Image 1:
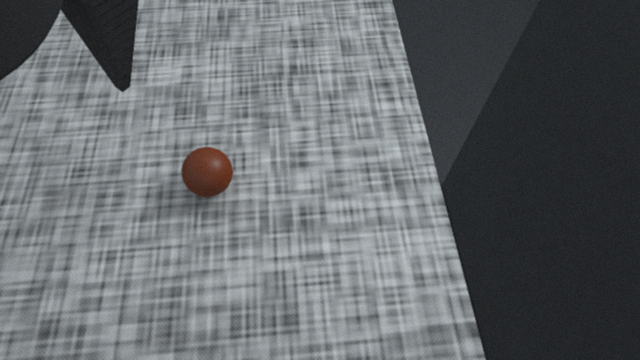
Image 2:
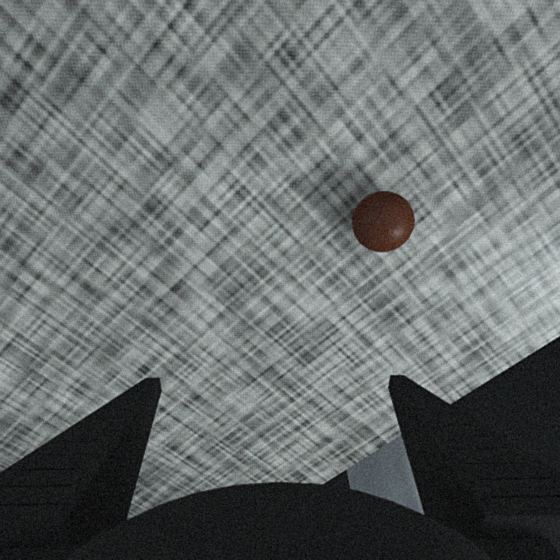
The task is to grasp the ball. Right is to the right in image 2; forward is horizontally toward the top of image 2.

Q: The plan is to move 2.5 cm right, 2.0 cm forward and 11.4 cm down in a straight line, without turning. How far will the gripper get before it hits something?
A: About 11.1 cm
